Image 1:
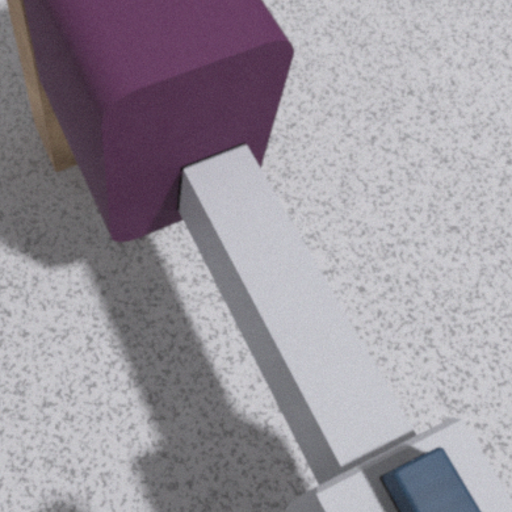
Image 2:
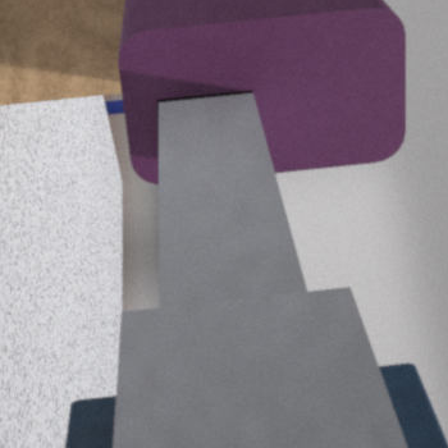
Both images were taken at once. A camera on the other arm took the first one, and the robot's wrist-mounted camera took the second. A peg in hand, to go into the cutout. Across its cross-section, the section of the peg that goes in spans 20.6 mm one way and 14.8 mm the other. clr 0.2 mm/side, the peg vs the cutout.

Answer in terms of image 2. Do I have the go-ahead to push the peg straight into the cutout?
Yes. It's lined up and straight, so push it straight in.
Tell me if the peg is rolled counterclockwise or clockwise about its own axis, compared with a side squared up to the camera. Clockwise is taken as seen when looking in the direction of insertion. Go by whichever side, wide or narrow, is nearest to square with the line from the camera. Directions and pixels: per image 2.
clockwise
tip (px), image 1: (210, 177)
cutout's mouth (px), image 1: (209, 177)
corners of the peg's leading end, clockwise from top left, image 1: (184, 167), (242, 145), (232, 186), (180, 207)
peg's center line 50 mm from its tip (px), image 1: (325, 388)
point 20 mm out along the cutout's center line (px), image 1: (251, 254)
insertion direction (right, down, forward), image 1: [-0.41, -0.80, 0.44]
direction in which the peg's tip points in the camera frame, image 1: [-0.41, -0.80, 0.44]
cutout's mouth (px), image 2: (207, 125)
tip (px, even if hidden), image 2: (208, 126)
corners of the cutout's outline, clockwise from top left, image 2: (156, 99), (252, 89), (256, 150), (163, 160)
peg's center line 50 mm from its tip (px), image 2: (231, 297)
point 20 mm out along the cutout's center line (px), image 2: (214, 179)
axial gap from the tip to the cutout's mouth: 0.2 mm
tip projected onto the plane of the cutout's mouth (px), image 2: (208, 126)
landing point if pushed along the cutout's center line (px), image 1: (209, 177)
